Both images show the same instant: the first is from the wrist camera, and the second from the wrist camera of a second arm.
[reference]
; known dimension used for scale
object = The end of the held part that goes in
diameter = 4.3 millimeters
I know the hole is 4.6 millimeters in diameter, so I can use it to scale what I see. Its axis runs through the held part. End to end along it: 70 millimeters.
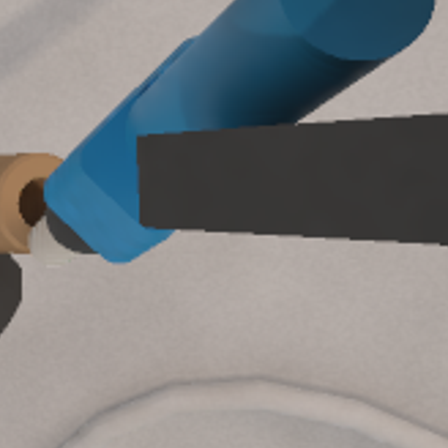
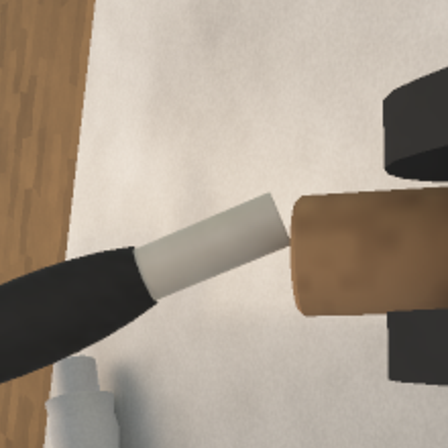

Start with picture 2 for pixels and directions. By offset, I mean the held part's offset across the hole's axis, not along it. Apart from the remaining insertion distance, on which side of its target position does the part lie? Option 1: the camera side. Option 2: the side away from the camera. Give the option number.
1

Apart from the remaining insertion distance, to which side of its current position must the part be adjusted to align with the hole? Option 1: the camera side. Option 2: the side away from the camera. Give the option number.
2

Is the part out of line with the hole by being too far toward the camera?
Yes

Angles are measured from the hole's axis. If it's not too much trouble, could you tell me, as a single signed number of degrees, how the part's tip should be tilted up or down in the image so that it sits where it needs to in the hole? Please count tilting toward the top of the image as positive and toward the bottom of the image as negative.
-20°

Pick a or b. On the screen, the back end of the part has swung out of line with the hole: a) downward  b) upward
a

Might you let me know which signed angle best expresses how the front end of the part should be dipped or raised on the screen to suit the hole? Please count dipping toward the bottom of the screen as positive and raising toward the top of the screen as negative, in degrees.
+20°

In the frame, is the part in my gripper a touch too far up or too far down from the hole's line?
up

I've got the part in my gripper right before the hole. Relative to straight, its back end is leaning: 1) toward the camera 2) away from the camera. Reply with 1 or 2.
1

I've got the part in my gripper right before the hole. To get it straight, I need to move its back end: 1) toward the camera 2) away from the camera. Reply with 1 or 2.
2
